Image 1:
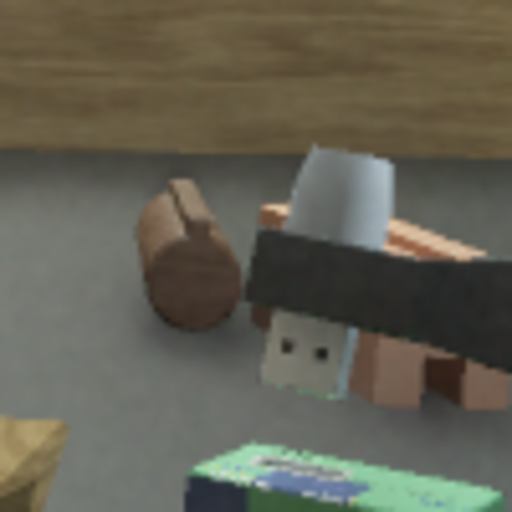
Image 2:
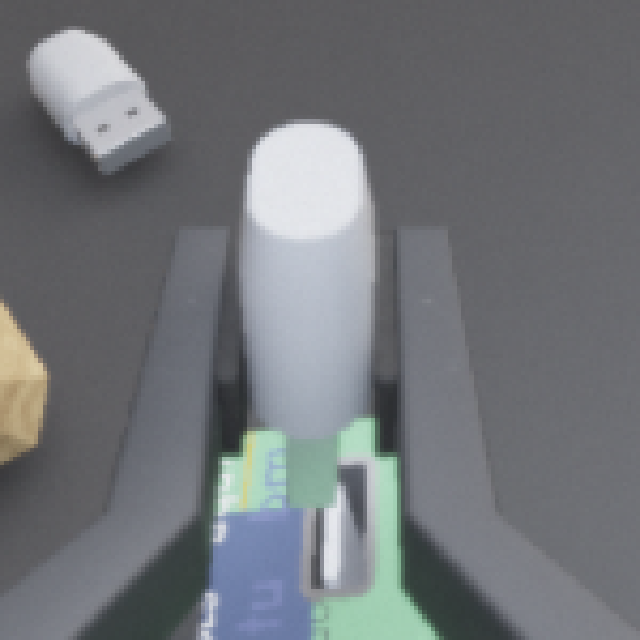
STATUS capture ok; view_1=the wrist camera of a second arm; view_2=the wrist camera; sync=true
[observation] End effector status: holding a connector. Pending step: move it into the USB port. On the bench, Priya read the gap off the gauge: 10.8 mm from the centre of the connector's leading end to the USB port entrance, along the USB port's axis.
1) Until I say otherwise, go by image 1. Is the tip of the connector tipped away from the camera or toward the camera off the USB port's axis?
Toward
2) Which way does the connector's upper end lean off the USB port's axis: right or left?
Right
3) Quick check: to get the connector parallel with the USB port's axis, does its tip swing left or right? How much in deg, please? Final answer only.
8° right
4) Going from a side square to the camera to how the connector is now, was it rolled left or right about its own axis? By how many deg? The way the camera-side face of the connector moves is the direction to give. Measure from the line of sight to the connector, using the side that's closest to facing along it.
Unclear from this view: somewhere between 37° left and 7° left. I'd look again from closer, or from another side.
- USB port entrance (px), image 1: [300, 467]
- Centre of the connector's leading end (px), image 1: [301, 391]
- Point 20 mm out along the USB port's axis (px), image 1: [311, 327]
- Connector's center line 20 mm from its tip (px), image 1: [330, 254]
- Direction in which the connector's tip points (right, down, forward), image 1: [-0.22, 0.95, -0.21]
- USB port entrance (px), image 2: [340, 523]
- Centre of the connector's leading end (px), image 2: [314, 446]
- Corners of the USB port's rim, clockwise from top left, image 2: [317, 468], [367, 462], [365, 585], [310, 590]
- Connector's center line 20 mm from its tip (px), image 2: [309, 304]
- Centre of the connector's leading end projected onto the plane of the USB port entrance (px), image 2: [339, 517]
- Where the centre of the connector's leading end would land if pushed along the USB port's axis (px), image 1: [295, 467]
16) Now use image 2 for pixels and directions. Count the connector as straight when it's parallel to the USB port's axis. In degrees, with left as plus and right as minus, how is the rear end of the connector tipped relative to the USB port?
-10°
